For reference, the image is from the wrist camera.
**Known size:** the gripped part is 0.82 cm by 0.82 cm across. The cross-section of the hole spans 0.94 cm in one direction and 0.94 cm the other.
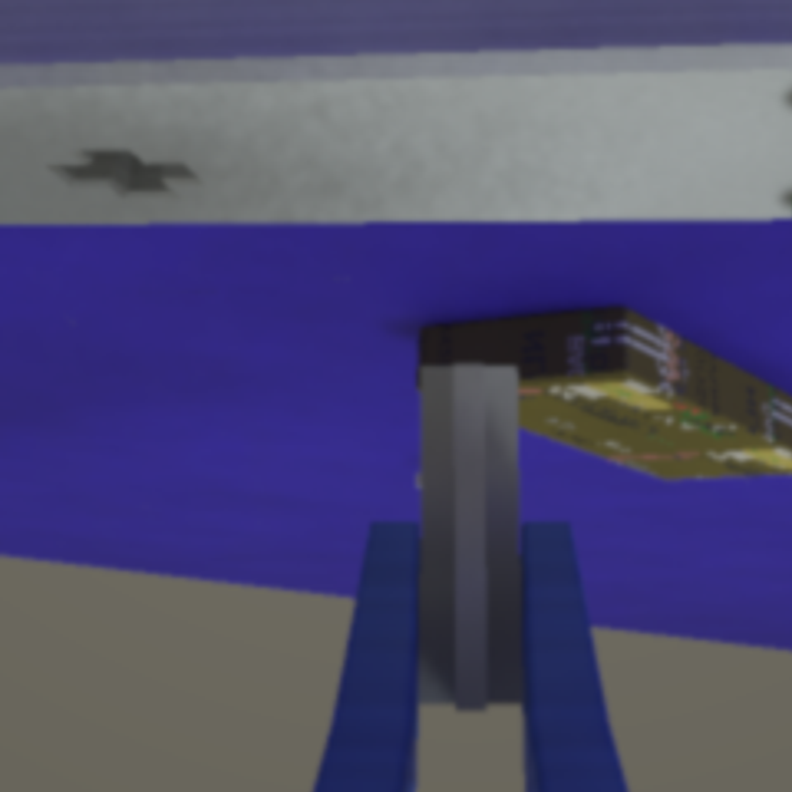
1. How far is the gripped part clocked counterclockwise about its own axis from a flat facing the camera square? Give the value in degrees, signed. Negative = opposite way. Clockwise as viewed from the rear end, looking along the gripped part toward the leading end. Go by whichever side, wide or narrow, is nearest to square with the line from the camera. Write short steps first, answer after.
Across its leading end, its midline runs from (421, 366) to (516, 366)
Square to the camera, that would run from (421, 366) to (516, 366)
So it's rolled about 0°
=> 0

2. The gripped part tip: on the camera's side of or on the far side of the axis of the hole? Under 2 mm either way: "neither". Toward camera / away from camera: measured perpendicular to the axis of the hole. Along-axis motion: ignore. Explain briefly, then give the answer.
Leading end at (468, 366), hole at (126, 175)
Gap along the axis ≈ 5.5 mm
Pushed straight in, it lands at (471, 302)
Its miss has a component of 98.7 px away from the camera
Scale that way ≈ 3.57 px/mm
Offset = 98.7 / 3.57 = 27.6 mm
=> far side

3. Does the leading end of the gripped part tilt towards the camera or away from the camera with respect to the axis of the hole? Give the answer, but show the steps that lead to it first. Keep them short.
If it were straight, the gripped part would be seen about 78° from end-on
It's seen about 88° from end-on
Its rear end leans 88 - 78 = 10° away from the camera, so its leading end points towards the camera
=> towards

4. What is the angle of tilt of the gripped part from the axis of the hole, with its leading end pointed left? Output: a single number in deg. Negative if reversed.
4

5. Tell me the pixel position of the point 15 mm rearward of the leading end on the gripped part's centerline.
(470, 556)

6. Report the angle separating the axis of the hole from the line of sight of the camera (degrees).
72

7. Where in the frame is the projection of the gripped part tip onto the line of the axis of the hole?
(113, 253)
